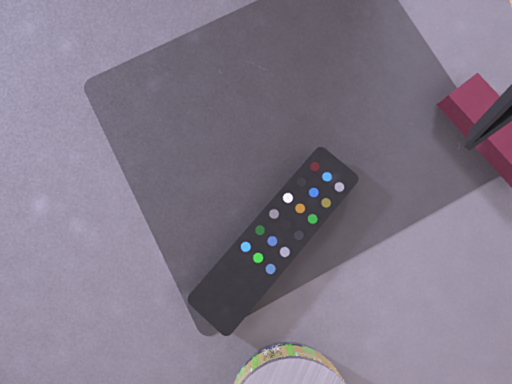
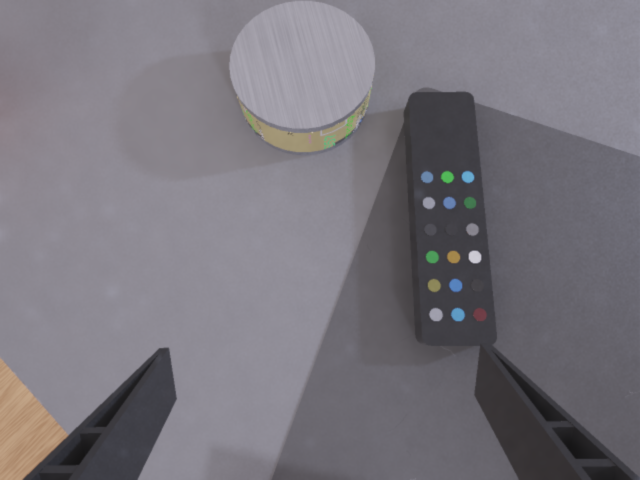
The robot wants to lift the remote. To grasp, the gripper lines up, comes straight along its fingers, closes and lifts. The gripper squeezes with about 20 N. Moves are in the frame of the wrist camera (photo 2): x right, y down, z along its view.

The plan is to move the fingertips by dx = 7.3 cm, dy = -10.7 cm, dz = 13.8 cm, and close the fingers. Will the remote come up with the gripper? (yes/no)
yes
